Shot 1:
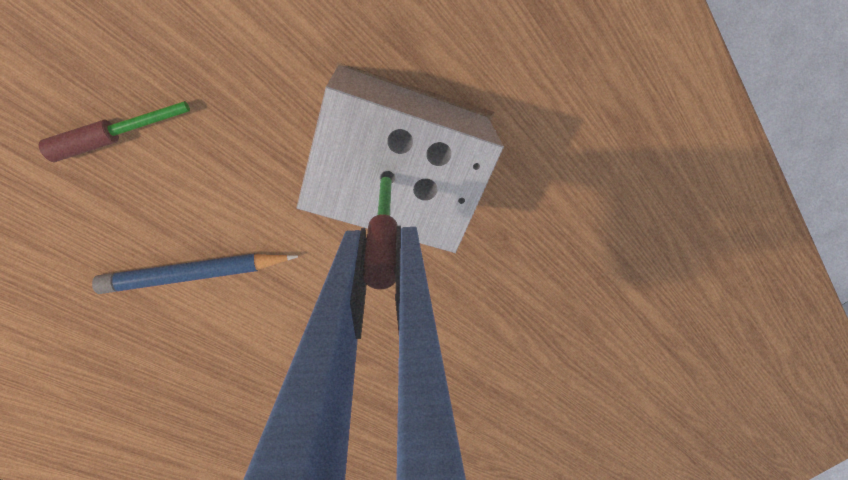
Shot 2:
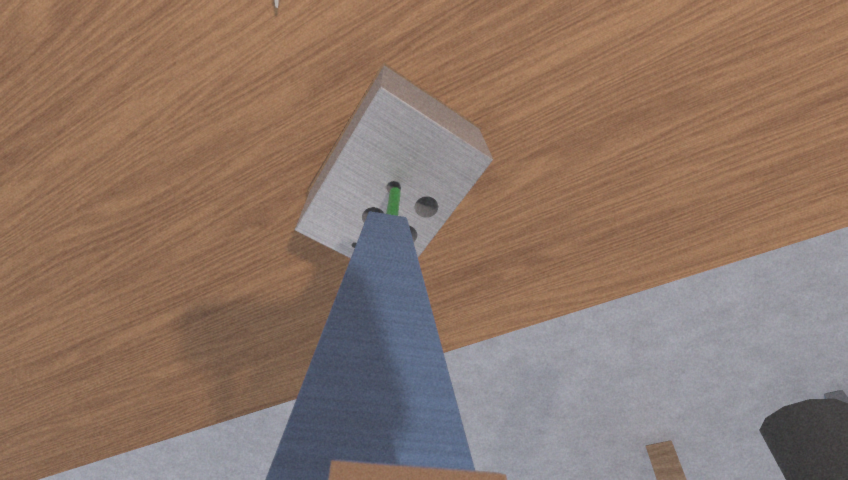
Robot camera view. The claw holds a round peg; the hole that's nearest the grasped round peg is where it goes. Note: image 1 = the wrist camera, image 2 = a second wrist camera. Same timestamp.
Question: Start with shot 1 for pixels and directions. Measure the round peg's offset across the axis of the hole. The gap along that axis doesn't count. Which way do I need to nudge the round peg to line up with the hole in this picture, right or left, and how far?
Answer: Right, 0.7 mm
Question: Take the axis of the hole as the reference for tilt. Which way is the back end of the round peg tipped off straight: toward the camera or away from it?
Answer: The back end is tipped away from the camera.
